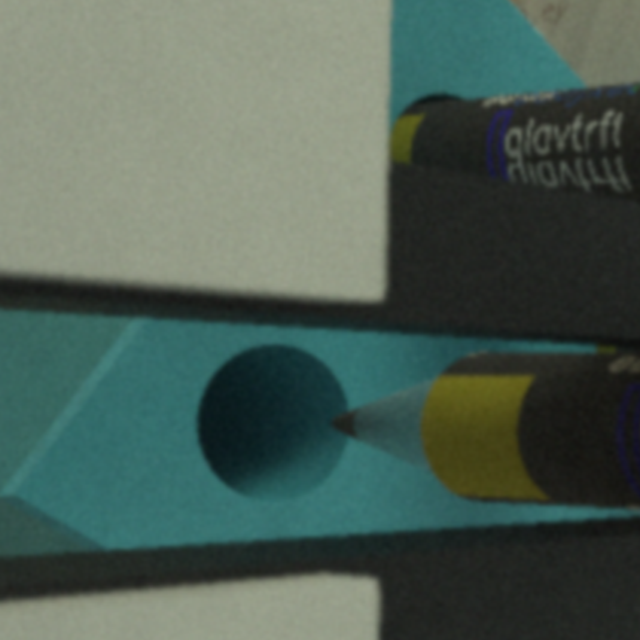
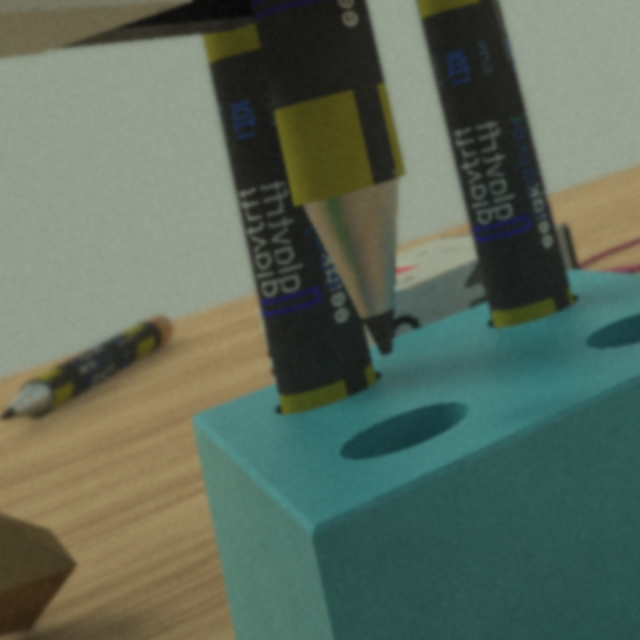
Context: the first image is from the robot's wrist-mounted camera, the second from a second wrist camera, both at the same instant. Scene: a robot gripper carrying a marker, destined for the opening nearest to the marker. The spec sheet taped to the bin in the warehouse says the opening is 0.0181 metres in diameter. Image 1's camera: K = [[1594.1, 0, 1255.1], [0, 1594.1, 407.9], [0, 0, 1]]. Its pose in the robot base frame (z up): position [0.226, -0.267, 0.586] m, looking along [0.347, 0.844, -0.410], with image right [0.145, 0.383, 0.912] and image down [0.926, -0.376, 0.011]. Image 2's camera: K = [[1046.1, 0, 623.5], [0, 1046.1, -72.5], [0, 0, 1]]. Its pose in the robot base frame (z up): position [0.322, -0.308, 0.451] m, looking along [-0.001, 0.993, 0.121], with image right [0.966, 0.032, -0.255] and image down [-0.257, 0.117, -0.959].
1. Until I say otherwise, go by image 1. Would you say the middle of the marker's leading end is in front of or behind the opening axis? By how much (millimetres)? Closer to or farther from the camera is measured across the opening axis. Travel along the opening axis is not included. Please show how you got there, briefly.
Image 1: leading end at x=337, y=423, opening at x=276, y=422
Image 2: leading end at x=387, y=353, opening at x=405, y=429
Let g be the gap along the axis, d the offset away from image 1's camera, and s the offset downward in image 1
s ≈ -0.1 mm
In image 1 it looks 5.8 mm out along the axis: 0.56 g + 0.83 d = 5.8
In image 2 it looks 10.2 mm out along the axis: 0.97 g + 0.19 d - 0.17 s = 10.2
Solving: g = 10.5 mm, d = -0.1 mm
=> In front, 0.1 mm
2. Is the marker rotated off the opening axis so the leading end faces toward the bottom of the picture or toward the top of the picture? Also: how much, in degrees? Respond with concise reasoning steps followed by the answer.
Leading end at x=337, y=423
30 mm back along its center line: x=534, y=428
If it were straight, that would be at x=533, y=427
The difference has a component of 0.7 px toward the bottom of the picture
At about 9.62 px/mm, that's 0.7 / 9.62 = 0.1 mm
Its rear end leans asin(0.1 / 30) = 0° that way
=> 0 deg
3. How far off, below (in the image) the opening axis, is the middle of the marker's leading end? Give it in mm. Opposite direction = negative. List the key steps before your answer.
Leading end at x=337, y=423, opening at x=276, y=422
Gap along the axis ≈ 10.5 mm
Pushed straight in, it lands at x=275, y=422
Its miss has a component of 0.7 px toward the top of the picture
Scale that way ≈ 8.75 px/mm
Offset = 0.7 / 8.75 = 0.1 mm
=> -0.1
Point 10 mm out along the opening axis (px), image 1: x=335, y=424
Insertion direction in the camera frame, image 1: [-0.91, -0.01, 0.41]
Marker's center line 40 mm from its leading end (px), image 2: x=325, y=74
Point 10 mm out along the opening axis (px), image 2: x=388, y=356
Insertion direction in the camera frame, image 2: [0.25, 0.96, -0.12]
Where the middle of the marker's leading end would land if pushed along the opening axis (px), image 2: x=404, y=429
